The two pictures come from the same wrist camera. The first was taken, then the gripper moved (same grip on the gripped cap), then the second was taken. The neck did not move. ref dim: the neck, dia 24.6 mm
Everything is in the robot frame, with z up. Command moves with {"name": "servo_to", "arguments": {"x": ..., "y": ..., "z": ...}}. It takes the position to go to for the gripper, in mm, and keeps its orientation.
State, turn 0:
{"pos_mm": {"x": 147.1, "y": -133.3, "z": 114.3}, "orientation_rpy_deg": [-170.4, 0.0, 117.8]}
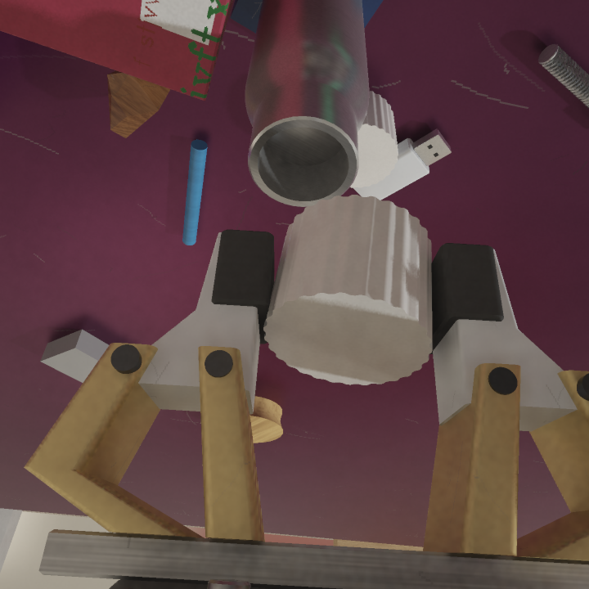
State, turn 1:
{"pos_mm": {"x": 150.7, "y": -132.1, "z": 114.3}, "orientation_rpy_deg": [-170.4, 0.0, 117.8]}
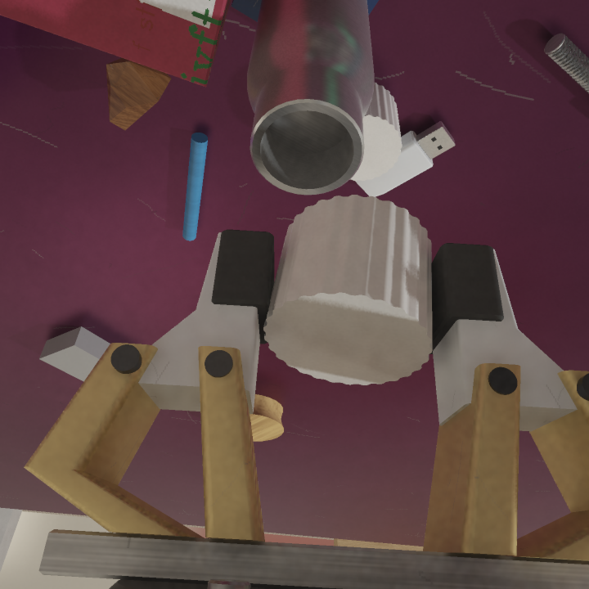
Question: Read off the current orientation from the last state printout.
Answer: [-170.4, 0.0, 117.8]
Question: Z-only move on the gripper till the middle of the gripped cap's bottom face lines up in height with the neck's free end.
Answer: {"name": "servo_to", "arguments": {"x": 150.7, "y": -132.1, "z": 97.9}}
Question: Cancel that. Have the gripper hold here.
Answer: {"name": "servo_to", "arguments": {"x": 150.7, "y": -132.1, "z": 114.3}}
